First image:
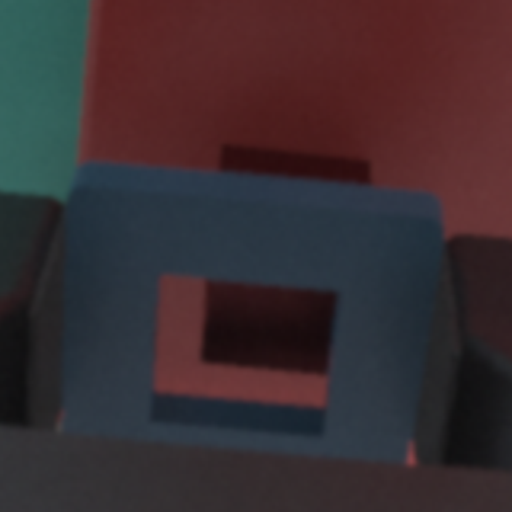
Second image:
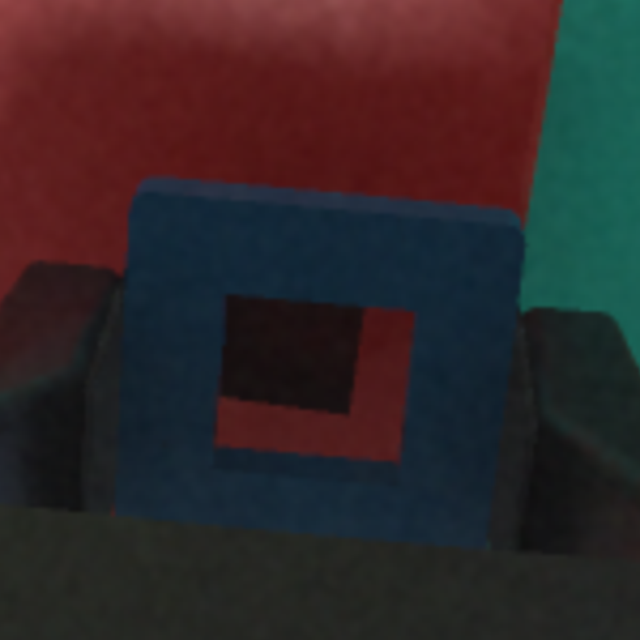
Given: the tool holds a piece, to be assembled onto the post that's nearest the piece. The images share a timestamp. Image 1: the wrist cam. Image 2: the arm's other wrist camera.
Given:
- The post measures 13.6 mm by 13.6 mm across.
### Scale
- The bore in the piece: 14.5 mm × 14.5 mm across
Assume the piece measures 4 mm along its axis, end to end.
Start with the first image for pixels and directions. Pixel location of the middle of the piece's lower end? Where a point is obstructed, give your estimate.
[245, 328]
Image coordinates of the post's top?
[286, 308]
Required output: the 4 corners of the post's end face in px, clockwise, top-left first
[216, 234], [377, 251], [353, 378], [199, 363]
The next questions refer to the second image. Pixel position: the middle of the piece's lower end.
[314, 370]
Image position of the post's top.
[276, 325]
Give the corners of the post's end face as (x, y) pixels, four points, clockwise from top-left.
[202, 232], [372, 256], [349, 415], [184, 391]
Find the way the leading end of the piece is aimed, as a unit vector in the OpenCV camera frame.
[0.01, -0.34, 0.94]
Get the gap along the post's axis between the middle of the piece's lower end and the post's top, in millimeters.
5
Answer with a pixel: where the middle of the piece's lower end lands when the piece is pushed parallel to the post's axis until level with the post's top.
[318, 347]
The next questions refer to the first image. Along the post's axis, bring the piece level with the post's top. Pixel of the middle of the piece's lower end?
[246, 291]
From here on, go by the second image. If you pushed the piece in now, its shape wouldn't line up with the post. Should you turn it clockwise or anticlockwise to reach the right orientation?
Turn it clockwise.
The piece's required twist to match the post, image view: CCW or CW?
CW
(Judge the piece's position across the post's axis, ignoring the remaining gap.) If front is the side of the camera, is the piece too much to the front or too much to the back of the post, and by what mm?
Too much to the back, 1 mm.
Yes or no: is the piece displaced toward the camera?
No
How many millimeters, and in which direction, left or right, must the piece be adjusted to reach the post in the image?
4 mm, left
